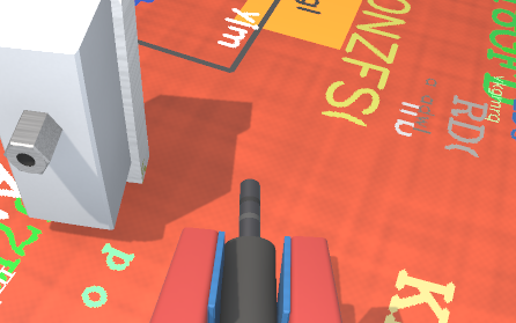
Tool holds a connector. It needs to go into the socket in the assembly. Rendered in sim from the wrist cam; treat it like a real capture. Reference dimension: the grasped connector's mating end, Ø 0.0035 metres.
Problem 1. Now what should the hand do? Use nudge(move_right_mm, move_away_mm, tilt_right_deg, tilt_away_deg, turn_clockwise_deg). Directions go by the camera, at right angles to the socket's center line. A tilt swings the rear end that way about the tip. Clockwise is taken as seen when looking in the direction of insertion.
nudge(-40.8, 14.4, -3, 1, 0)
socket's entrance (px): (25, 159)
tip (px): (250, 182)
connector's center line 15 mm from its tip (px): (249, 255)
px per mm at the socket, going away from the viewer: 3.1
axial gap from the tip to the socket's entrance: 0.23 cm
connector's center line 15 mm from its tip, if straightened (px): (243, 254)
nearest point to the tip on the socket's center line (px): (22, 168)
